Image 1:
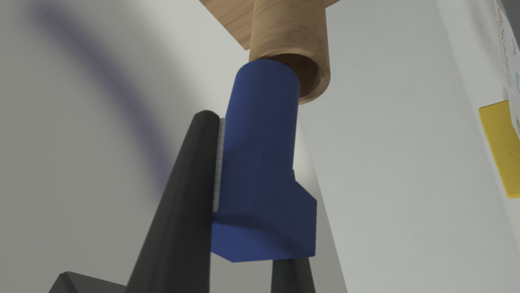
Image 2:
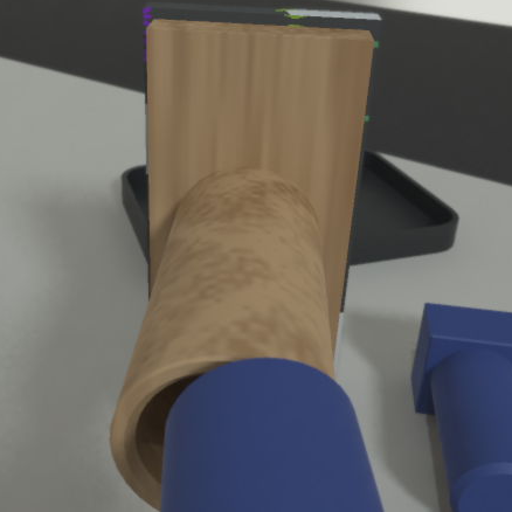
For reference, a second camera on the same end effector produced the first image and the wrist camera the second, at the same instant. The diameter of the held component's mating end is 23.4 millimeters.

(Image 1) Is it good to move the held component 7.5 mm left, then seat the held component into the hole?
No. That move goes the wrong way. Swing the held component's back end 4.4 deg right and 4.4 deg to the far side, pivoting on its leading end. Move the held component 7.5 mm right. Then push it straight in.
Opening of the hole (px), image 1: [288, 80]
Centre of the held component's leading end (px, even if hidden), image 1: [267, 82]
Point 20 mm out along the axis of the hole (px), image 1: [287, 125]
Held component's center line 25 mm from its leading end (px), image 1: [258, 136]
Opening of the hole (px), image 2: [224, 451]
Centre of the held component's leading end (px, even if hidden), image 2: [260, 425]
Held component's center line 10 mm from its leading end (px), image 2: [267, 490]
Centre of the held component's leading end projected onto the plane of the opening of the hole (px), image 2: [260, 418]
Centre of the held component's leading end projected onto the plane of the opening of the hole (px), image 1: [267, 79]
